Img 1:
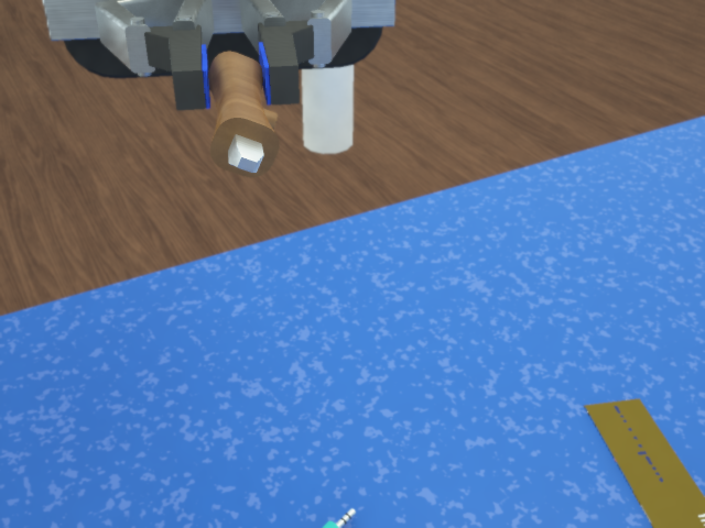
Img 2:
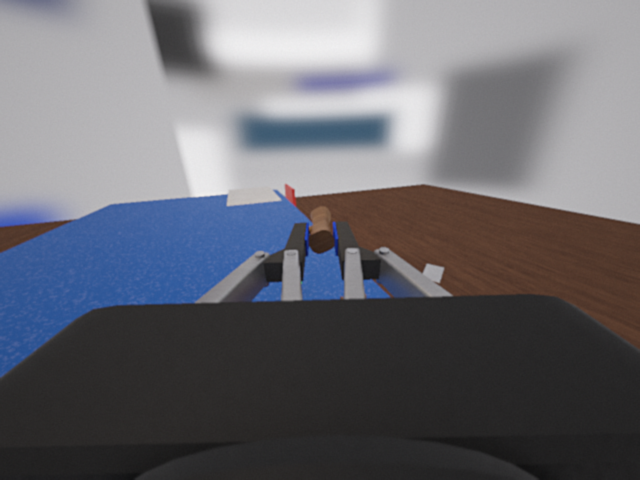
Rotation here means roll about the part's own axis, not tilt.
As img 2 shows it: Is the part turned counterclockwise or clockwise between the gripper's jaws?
counterclockwise
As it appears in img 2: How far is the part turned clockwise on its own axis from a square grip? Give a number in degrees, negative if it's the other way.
-25
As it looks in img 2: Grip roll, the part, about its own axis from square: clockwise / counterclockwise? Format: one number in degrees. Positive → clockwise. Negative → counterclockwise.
-25
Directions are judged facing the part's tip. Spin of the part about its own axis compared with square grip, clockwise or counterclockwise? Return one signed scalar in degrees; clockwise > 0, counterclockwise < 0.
25
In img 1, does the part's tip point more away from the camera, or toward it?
toward
